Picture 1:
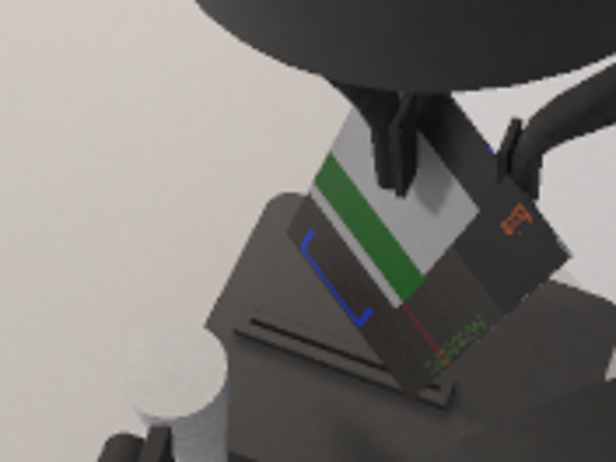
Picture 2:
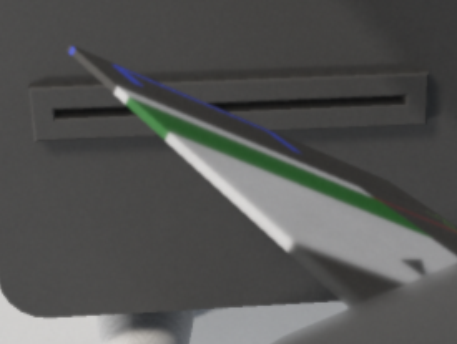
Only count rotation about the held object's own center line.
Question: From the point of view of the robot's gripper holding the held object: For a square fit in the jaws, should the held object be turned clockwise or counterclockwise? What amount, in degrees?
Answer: Counterclockwise, 28.9°
